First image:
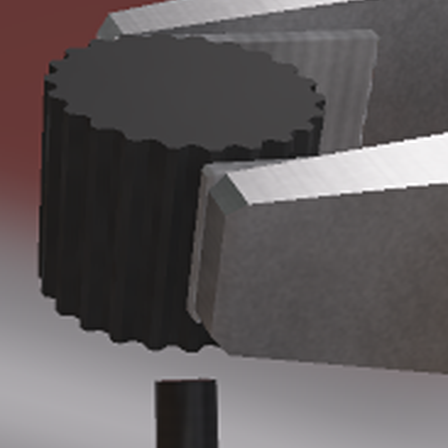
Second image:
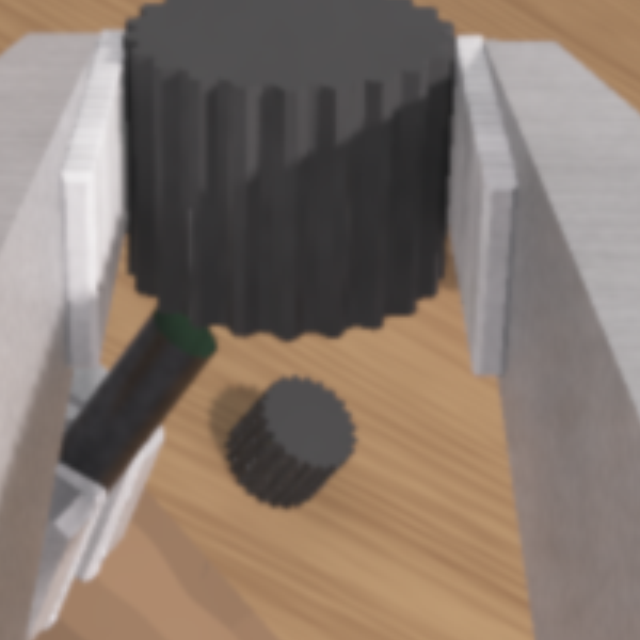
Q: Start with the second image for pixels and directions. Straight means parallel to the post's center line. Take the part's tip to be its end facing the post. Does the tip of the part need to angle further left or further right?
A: Further left
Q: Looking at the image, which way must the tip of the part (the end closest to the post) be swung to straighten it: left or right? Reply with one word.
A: left
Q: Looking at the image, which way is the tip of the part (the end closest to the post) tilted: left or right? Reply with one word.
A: right
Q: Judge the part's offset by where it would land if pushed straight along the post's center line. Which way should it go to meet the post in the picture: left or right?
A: Left
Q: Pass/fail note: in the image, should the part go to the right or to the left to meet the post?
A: To the left
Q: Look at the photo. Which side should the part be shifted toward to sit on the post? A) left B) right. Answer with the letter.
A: A
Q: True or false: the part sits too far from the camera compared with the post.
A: True
